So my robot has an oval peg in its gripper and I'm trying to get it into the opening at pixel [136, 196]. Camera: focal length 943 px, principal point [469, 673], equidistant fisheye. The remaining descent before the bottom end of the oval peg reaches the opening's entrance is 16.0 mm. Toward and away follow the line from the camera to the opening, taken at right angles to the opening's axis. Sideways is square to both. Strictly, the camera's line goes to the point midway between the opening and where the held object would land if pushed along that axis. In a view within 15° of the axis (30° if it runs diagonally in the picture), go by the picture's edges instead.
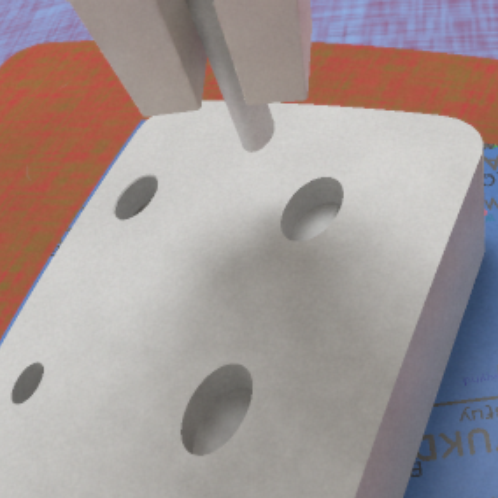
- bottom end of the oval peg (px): [258, 133]
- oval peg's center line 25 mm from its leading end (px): [213, 14]
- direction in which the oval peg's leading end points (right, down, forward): [0.13, 0.37, 0.92]
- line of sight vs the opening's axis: 53°
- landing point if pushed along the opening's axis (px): [275, 199]
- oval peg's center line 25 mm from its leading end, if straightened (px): [228, 14]
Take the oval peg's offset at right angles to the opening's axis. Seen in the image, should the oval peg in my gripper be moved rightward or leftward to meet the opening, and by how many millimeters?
Leftward, 24.3 mm
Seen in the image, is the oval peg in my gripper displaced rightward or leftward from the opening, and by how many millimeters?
Rightward, 24.3 mm
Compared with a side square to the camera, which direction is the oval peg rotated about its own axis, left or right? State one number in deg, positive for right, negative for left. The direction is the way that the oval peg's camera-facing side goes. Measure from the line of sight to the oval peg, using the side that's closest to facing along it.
-18
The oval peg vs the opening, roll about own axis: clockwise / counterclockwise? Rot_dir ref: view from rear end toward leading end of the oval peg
counterclockwise
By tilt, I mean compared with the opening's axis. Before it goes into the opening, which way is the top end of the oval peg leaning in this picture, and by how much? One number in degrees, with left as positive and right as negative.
5°
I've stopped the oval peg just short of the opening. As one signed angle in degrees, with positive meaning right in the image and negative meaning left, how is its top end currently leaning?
-5°
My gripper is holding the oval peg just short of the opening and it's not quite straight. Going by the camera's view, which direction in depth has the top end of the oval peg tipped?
Away from the camera
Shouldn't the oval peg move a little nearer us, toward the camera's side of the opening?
No
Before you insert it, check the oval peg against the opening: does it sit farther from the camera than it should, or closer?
Closer
